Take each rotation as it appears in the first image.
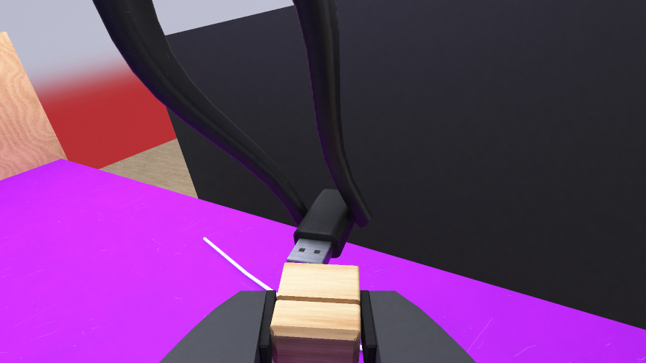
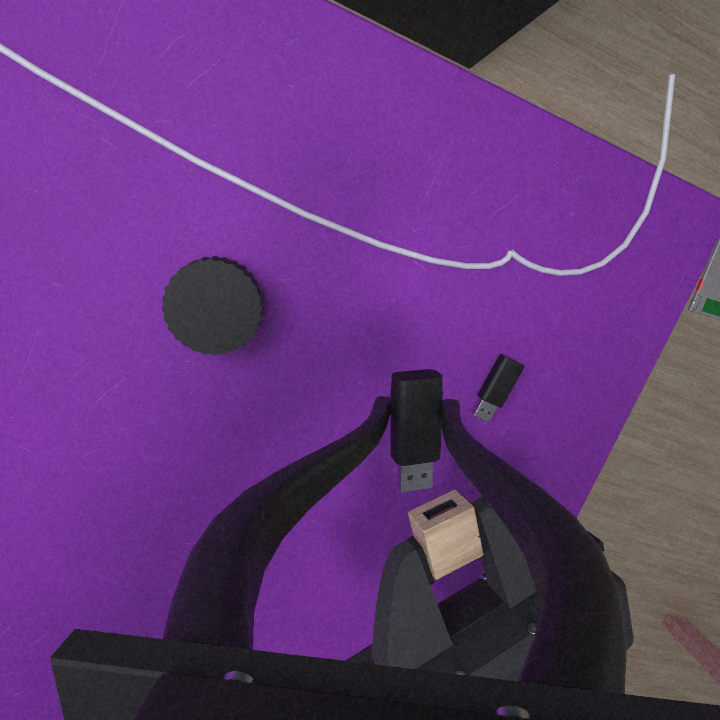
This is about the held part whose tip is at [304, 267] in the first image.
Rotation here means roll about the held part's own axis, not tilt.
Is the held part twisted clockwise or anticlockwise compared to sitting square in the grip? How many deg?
clockwise, 24°

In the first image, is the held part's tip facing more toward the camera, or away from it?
toward
